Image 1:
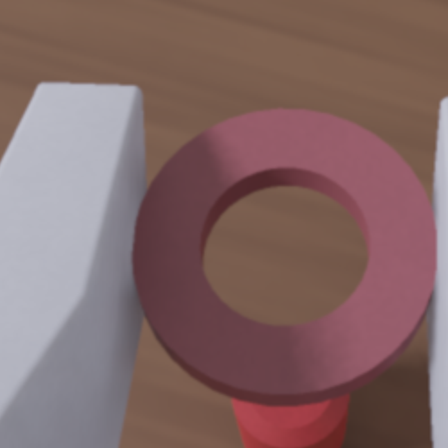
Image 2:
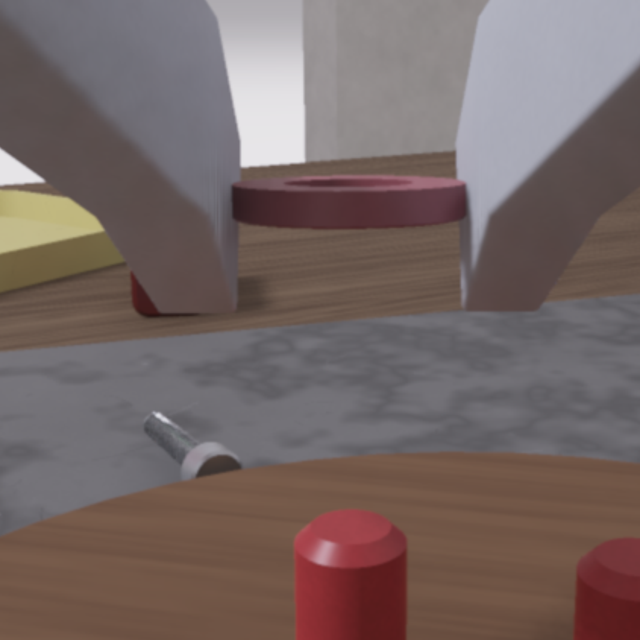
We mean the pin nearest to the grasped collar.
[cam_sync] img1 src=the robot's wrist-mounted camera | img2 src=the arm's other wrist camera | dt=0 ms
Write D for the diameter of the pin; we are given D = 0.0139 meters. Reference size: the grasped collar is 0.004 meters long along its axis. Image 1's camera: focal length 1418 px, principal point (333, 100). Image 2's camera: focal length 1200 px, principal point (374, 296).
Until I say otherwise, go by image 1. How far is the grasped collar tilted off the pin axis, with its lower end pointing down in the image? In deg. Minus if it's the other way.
5
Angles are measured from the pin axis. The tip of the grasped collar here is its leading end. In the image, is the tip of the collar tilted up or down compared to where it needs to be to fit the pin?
down
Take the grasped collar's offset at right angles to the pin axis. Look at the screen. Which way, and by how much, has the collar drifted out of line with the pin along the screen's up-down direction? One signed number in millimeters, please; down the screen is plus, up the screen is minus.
-3.7 mm
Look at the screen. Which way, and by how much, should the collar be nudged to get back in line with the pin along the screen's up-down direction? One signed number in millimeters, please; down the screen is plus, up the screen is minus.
+3.7 mm
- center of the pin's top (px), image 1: (290, 384)
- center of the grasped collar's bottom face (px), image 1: (286, 261)
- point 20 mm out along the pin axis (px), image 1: (287, 344)
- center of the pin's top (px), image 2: (350, 526)
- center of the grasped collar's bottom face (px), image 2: (349, 217)
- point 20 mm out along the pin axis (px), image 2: (350, 370)
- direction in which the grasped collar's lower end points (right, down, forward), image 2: [0.01, 0.99, 0.16]
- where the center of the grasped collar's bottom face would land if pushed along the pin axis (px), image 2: (350, 513)
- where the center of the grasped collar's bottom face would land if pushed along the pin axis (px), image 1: (291, 353)
